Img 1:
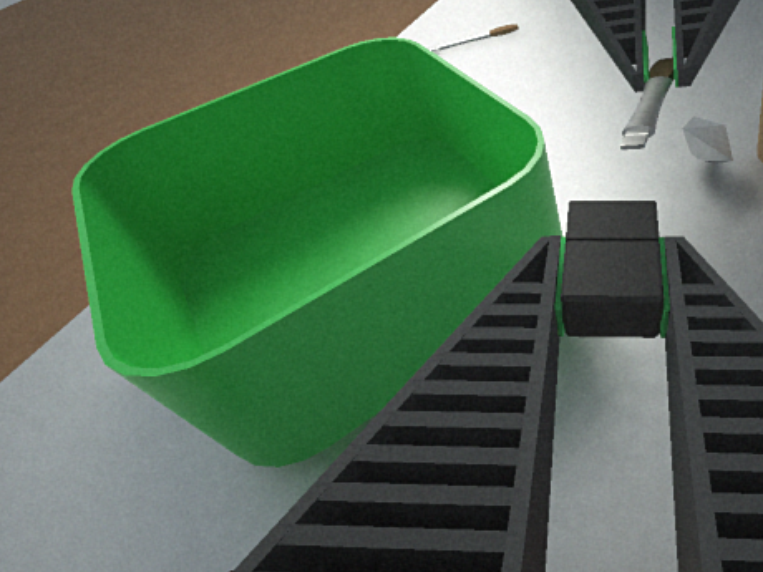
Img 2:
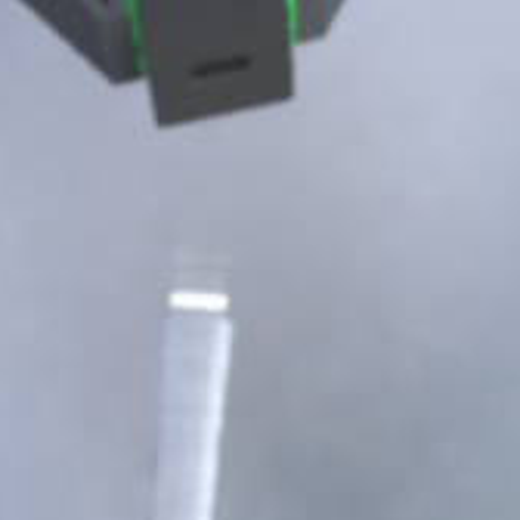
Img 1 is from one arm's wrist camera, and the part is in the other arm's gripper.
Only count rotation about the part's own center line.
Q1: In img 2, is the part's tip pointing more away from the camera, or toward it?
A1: away
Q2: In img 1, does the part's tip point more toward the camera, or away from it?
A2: toward
